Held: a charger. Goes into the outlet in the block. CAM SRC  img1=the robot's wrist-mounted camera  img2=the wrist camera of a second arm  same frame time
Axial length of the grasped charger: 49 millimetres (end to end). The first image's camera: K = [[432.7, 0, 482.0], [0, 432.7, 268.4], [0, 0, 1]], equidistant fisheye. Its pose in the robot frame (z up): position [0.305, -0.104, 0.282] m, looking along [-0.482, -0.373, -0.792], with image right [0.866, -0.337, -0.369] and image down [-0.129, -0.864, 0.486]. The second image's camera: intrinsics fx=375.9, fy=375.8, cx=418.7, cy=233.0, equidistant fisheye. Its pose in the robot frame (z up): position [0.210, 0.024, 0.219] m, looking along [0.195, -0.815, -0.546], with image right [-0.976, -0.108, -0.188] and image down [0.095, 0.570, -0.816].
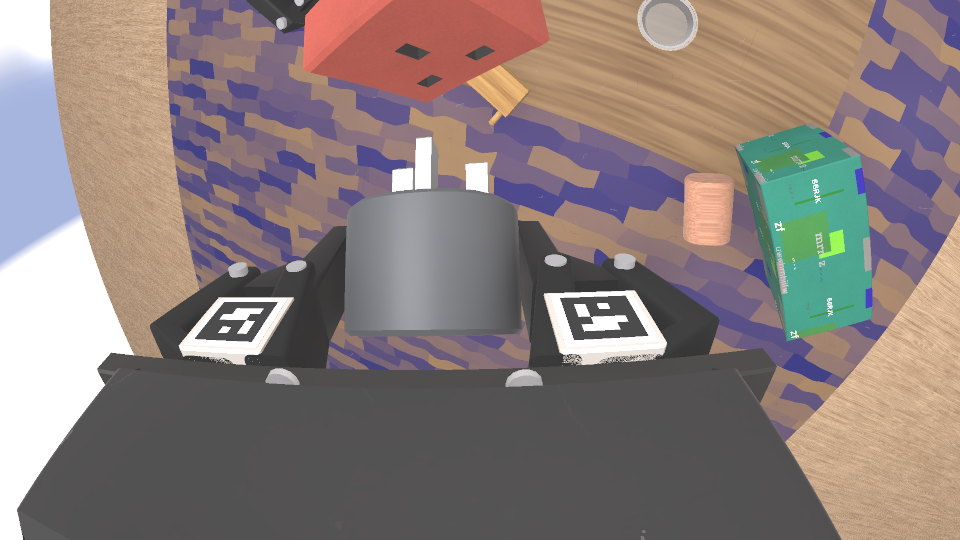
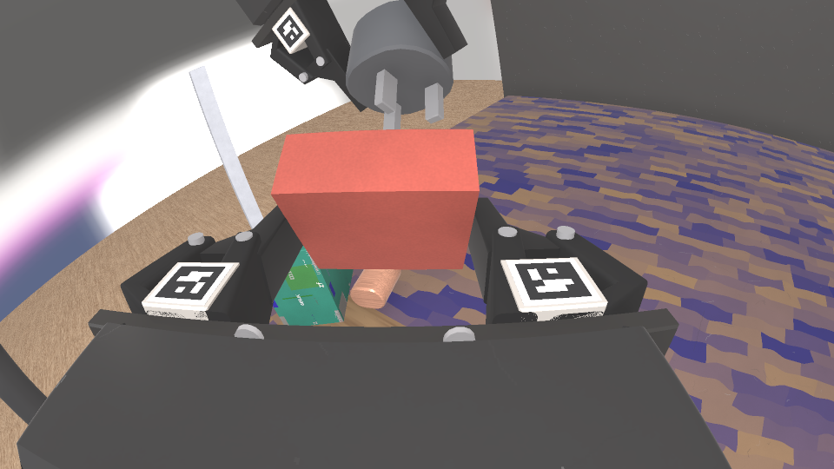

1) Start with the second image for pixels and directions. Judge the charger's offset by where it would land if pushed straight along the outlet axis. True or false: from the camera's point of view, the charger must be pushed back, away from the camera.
True
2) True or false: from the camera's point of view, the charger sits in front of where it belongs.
True
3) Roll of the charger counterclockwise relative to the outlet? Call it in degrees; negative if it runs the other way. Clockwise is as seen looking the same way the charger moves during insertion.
-35
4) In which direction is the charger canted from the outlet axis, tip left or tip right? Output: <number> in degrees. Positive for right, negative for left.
1
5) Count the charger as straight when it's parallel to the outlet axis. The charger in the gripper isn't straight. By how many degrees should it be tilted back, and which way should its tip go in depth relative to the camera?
9°, tip toward the camera
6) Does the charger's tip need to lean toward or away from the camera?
It needs to lean toward the camera.
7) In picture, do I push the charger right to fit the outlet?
No
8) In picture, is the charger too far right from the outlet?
Yes
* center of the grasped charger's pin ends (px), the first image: (433, 154)
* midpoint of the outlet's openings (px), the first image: (431, 58)
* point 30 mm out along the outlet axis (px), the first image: (441, 150)
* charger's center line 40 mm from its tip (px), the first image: (433, 299)
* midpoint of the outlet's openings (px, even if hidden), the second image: (390, 184)
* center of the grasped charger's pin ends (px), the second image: (397, 117)
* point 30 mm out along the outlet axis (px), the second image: (394, 122)
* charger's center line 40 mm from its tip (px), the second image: (400, 48)
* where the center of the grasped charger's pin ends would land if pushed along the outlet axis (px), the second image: (393, 181)
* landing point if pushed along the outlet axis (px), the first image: (424, 59)
